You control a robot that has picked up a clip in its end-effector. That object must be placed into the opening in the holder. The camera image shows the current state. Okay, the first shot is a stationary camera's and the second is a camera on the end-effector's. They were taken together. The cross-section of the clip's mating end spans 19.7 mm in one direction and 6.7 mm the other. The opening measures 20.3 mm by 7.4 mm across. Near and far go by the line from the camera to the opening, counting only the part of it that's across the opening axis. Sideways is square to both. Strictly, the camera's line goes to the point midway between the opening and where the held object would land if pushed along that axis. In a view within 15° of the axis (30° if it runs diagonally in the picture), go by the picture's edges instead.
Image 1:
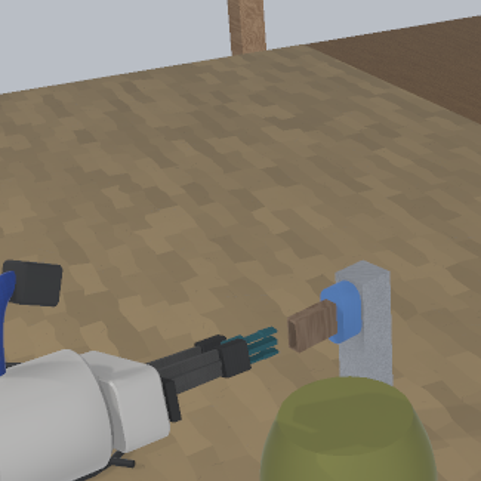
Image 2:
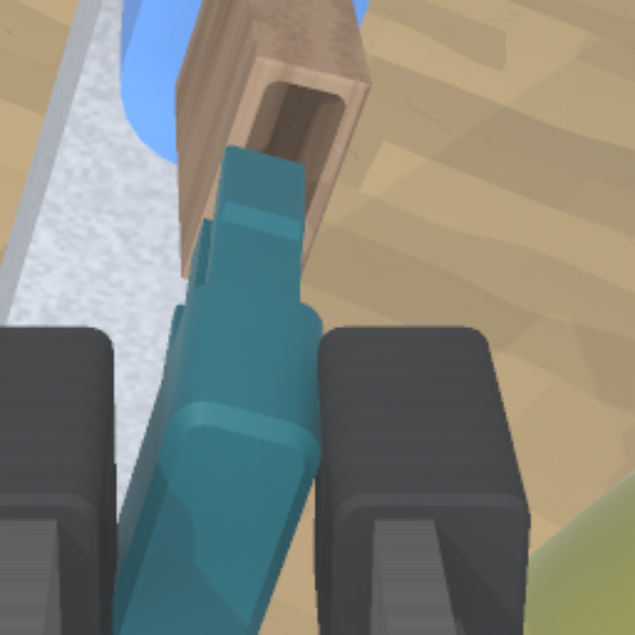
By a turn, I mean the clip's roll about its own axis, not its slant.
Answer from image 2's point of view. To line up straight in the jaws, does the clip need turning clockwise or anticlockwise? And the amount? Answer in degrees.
Anticlockwise, 15°
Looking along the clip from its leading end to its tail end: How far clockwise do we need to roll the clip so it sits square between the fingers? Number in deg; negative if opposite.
15
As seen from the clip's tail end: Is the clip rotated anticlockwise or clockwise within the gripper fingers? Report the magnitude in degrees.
Clockwise, 15°
